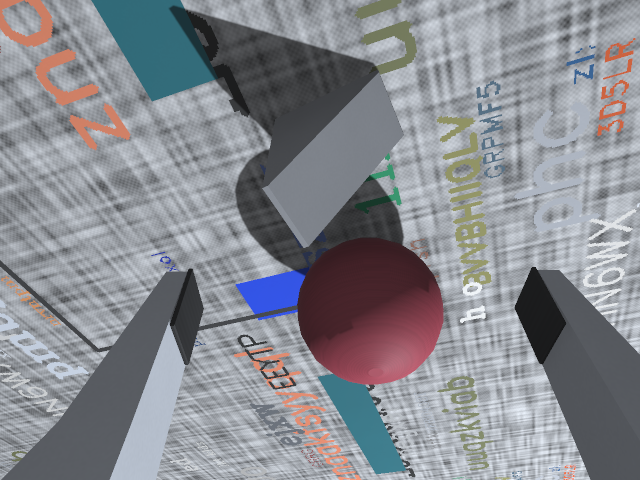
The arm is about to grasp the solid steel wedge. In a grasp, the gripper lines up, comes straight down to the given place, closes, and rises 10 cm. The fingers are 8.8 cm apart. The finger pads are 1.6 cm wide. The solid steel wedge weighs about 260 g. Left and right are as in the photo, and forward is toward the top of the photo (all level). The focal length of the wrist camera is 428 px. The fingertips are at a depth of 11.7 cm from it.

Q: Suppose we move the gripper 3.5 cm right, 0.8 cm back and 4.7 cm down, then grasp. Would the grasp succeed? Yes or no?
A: No

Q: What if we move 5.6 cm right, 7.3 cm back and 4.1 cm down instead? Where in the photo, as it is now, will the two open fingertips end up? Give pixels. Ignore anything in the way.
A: (370, 333) and (564, 332)

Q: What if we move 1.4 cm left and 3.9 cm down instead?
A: (182, 205) and (439, 204)

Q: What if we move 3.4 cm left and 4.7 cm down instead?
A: (132, 191) and (379, 190)
